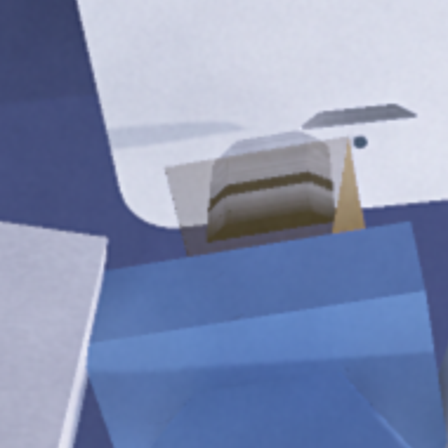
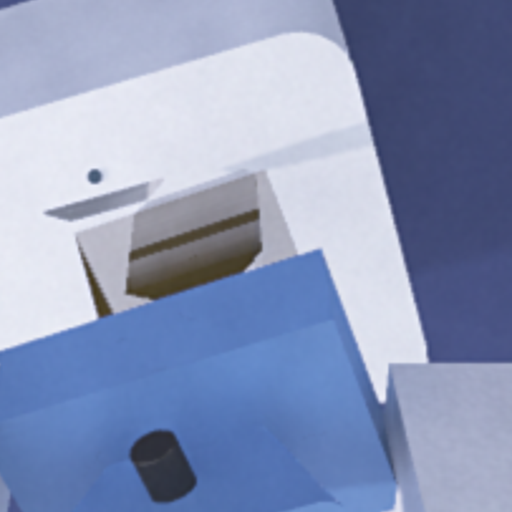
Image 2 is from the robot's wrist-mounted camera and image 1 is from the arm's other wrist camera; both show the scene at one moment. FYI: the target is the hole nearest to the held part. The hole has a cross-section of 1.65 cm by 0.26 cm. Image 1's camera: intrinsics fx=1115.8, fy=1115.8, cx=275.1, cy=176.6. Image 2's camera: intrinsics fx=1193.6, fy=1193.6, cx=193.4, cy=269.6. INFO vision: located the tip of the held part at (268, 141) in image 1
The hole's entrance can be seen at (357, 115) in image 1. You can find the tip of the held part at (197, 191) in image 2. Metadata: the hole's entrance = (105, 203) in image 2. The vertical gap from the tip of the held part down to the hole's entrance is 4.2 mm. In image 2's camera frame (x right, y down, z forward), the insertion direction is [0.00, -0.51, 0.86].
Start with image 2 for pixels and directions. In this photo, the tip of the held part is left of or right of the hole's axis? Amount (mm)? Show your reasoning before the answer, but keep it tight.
Tip at (197, 191), hole at (105, 203)
Gap along the axis ≈ 4.2 mm
Pushed straight in, it lands at (197, 176)
Its miss has a component of 89.6 px right
Scale that way ≈ 7.8 px/mm
Offset = 89.6 / 7.8 = 11.5 mm
Answer: Right, 11.5 mm

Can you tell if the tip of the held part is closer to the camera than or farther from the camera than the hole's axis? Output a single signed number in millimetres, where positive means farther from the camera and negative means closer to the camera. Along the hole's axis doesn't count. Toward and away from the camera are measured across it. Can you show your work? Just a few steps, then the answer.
Image 2: tip at (197, 191), hole at (105, 203)
Image 1: tip at (268, 141), hole at (357, 115)
Let g be the gap along the axis, d the offset away from image 2's camera, and s the offset to the right in image 2
s ≈ 11.5 mm
In image 2 it looks -3.0 mm out along the axis: 0.47 g + 0.88 d - 0.07 s = -3.0
In image 1 it looks 1.7 mm out along the axis: 0.46 g - 0.81 d - 0.36 s = 1.7
Solving: g = 4.3 mm, d = -4.8 mm
Answer: -4.8

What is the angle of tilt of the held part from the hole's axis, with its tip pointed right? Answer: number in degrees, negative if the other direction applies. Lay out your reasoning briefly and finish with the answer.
Tip at (197, 191)
50 mm back along its center line: (193, 449)
If it were straight, that would be at (199, 448)
The difference has a component of 5.4 px left
At about 11.28 px/mm, that's 5.4 / 11.28 = 0.5 mm
Its back end leans asin(0.5 / 50) = 1° that way, so its tip points right
Answer: +1

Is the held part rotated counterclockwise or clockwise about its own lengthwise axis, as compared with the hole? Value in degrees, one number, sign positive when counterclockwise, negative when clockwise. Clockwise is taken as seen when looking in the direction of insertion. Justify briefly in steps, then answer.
Across its tip, its midline runs from (150, 206) to (244, 175)
Matched to the hole, that would run from (149, 204) to (245, 177)
So it's rolled about 4° counterclockwise
Answer: +4
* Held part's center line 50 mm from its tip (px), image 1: (270, 387)
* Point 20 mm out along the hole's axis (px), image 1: (368, 190)
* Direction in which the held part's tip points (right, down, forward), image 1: [-0.01, -0.51, 0.86]
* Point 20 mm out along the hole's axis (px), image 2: (94, 283)
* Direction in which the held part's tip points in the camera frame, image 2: [0.01, -0.51, 0.86]
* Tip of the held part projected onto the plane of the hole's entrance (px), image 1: (268, 126)

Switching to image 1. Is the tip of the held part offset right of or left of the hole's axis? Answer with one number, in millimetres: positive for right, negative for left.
-12.4

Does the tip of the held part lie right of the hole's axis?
No

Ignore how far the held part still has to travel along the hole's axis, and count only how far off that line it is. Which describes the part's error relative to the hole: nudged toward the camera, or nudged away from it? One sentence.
It's nudged away from the camera.

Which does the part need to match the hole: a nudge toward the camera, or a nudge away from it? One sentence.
It needs a nudge toward the camera.
